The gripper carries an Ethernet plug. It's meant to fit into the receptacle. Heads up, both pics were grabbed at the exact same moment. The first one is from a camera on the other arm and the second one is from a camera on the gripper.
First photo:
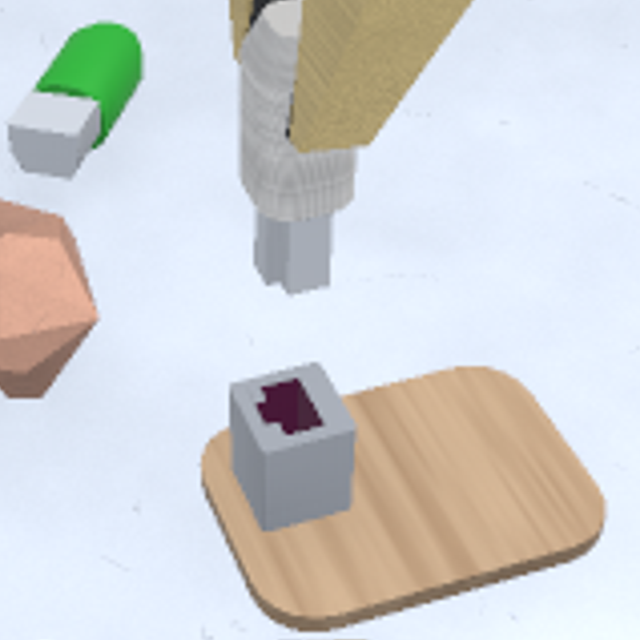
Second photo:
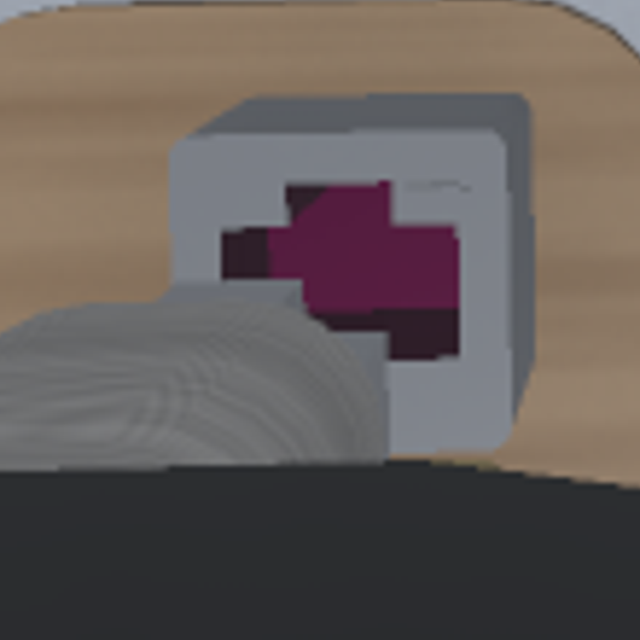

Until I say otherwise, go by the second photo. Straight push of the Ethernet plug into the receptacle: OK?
Yes. It's lined up and straight, so push it straight in.
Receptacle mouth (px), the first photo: [291, 406]
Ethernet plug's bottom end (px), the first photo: [294, 268]
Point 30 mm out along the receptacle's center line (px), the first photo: [295, 264]
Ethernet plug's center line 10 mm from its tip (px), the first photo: [295, 216]
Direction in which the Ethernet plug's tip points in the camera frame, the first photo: [0.04, 0.73, 0.68]
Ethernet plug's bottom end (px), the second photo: [244, 415]
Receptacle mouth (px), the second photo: [341, 293]
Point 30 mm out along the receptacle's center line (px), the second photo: [242, 421]
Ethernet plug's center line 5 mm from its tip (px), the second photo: [222, 443]
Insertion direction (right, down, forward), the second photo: [-0.05, -0.02, 1.00]
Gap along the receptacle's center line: 29.3 mm
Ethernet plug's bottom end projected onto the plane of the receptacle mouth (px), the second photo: [340, 292]
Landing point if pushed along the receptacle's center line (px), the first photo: [291, 406]
